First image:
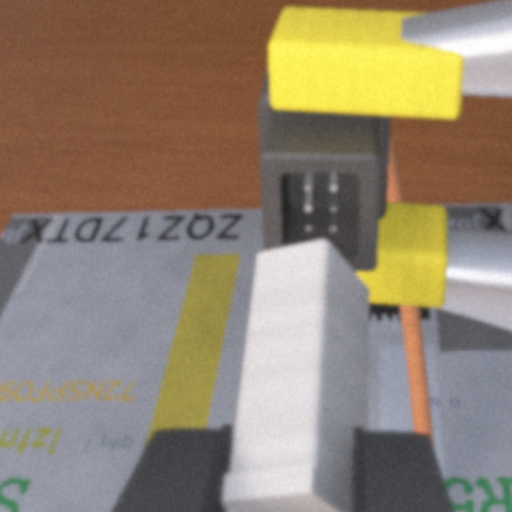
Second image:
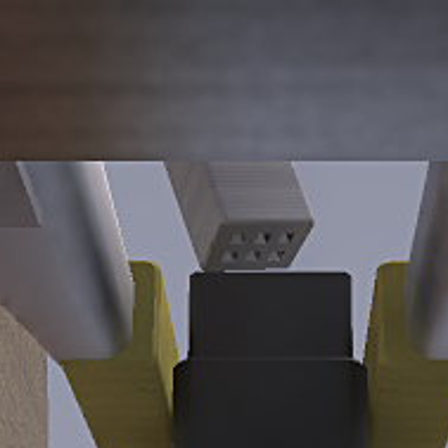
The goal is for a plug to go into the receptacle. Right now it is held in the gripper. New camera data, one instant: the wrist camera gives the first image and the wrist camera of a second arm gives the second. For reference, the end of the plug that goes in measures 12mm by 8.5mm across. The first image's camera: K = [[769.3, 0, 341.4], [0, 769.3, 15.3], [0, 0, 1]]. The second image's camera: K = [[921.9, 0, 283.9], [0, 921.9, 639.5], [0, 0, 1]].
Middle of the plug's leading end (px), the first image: (314, 271)
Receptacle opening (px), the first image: (320, 217)
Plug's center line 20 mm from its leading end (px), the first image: (301, 475)
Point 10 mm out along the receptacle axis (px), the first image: (315, 279)
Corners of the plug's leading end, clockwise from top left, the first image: (254, 251), (327, 236), (372, 289), (304, 301)
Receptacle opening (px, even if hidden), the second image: (271, 303)
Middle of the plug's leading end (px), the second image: (258, 247)
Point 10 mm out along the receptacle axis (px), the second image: (271, 223)
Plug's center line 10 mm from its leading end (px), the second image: (231, 174)
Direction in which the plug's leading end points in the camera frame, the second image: [0.31, 0.93, -0.18]
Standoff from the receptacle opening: 7.1 mm
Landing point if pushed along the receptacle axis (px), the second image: (257, 304)
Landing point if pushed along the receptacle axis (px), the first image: (318, 227)
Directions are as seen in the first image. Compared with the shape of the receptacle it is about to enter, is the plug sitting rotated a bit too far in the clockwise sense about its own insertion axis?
No
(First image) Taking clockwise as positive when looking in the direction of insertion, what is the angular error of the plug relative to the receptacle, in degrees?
-23.8°
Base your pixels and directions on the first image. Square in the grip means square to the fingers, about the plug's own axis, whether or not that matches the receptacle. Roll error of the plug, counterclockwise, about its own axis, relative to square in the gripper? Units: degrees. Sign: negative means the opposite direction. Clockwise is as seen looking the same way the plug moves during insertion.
24.2
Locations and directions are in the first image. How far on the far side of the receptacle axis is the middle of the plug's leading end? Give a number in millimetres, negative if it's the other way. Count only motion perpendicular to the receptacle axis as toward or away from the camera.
1.5
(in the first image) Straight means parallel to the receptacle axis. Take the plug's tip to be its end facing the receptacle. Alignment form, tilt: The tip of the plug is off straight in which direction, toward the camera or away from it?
The tip is off straight by 18.3° toward the camera.
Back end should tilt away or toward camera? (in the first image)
toward
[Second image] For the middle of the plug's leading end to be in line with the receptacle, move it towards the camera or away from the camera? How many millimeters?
Towards, 0.3 mm
